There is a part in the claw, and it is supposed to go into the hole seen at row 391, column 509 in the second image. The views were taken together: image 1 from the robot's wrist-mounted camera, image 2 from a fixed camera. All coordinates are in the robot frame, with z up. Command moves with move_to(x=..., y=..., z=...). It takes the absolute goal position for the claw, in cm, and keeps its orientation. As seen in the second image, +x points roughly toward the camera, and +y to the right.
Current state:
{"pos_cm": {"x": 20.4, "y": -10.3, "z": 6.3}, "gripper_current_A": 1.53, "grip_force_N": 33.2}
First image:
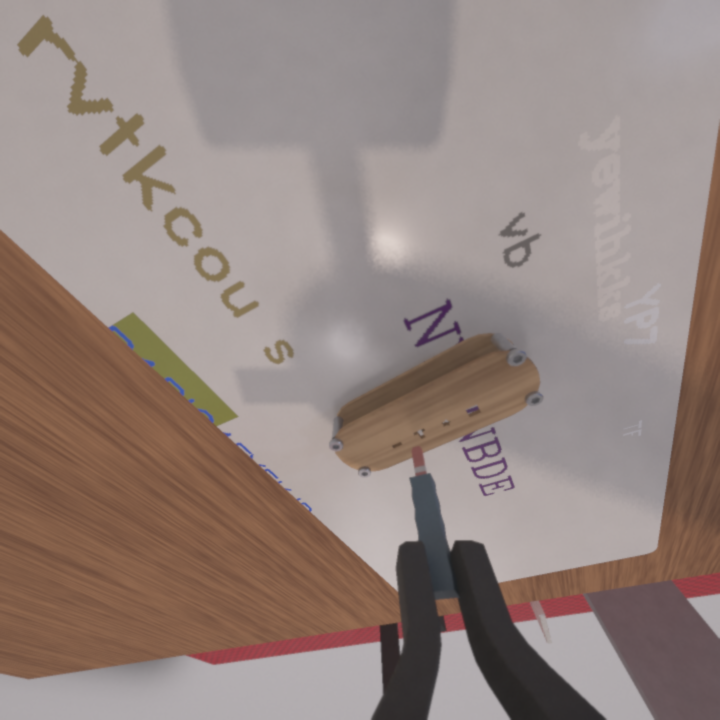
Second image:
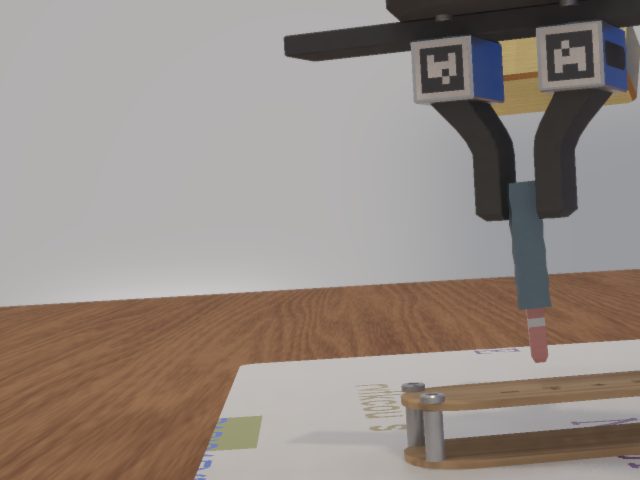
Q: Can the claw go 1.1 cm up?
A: move_to(x=20.4, y=-10.3, z=7.4)
